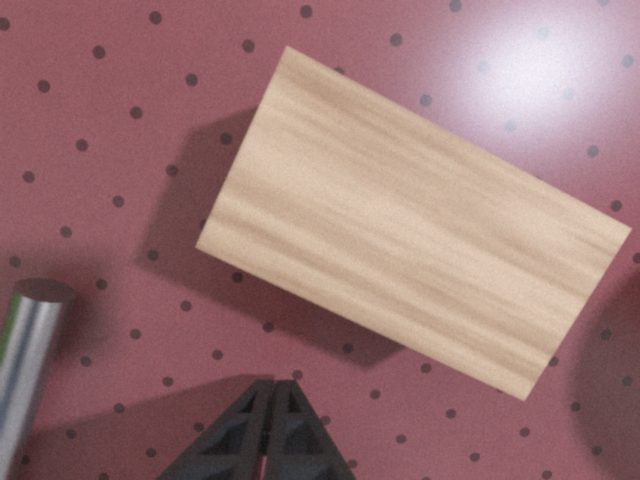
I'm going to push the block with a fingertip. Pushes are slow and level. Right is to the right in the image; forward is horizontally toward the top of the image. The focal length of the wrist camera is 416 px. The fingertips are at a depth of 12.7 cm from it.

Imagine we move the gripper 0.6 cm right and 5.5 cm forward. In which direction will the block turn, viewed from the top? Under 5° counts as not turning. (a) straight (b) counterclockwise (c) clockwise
c

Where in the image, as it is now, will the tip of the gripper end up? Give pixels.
(293, 210)

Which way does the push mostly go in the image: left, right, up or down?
up

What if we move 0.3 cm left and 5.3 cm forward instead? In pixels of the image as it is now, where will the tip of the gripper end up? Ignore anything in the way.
(261, 214)

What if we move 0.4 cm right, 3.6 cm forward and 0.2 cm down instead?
(286, 272)
